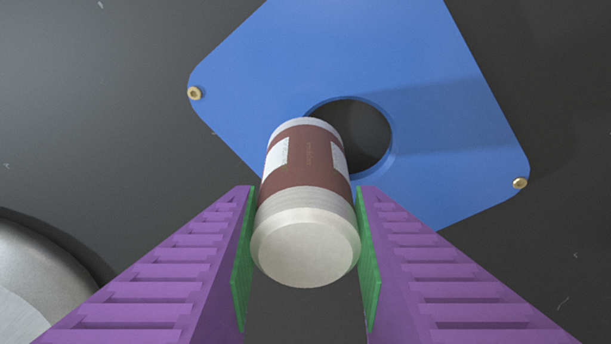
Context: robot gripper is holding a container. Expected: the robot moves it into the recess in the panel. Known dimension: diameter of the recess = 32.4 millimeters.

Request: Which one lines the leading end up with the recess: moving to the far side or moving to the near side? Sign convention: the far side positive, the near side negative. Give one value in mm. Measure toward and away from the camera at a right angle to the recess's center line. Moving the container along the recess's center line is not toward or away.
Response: 3.3
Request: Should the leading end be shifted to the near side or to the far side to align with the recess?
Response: Far side
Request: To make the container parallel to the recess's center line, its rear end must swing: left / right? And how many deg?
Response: Left, 4.8°
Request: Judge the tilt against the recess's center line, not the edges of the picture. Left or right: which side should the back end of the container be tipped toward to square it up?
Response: Left
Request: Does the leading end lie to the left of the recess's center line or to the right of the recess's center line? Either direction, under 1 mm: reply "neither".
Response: Left
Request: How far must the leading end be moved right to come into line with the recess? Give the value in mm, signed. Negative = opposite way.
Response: 12.9
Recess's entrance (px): [345, 145]
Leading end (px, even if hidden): [305, 148]
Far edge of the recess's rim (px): [341, 183]
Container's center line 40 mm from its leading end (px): [305, 239]
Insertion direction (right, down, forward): [0.08, -0.56, 0.83]
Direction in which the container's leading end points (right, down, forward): [0.00, -0.56, 0.83]
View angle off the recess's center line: 29.5°
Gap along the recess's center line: 9.4 mm
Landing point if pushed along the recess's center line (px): [307, 134]
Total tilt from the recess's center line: 4.8°
